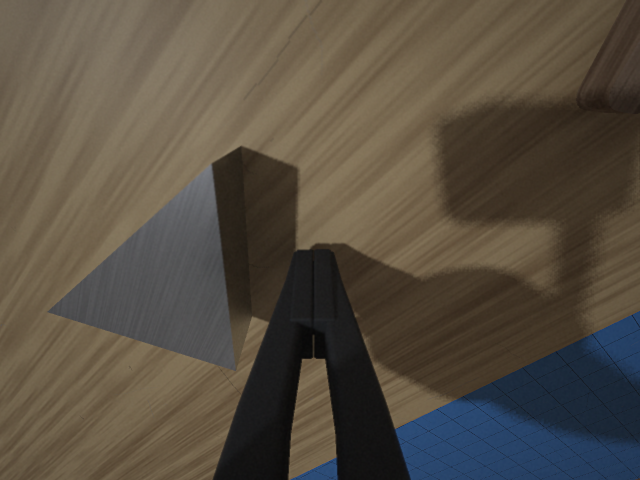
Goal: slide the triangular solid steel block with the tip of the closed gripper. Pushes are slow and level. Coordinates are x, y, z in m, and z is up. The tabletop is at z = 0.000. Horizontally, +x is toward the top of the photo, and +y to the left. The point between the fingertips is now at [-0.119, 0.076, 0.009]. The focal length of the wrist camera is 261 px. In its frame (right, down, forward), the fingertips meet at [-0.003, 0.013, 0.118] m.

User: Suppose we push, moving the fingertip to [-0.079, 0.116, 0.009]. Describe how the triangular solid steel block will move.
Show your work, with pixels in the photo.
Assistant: The push goes from [314, 268] to [208, 183].
In the photo, it goes mostly left.
The center of mass is at [185, 271]. Projected to the push's height, it's at [192, 262].
The push's line passes above the center of mass.
Pushing left, above the center of mass, turns it counterclockwise.
Answer: It slides, and turns counterclockwise by about 30° (seen from above).

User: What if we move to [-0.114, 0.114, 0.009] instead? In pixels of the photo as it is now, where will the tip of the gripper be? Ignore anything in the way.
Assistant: [228, 261]

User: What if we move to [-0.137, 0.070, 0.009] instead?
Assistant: [328, 301]

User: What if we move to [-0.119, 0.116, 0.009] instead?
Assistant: [224, 269]
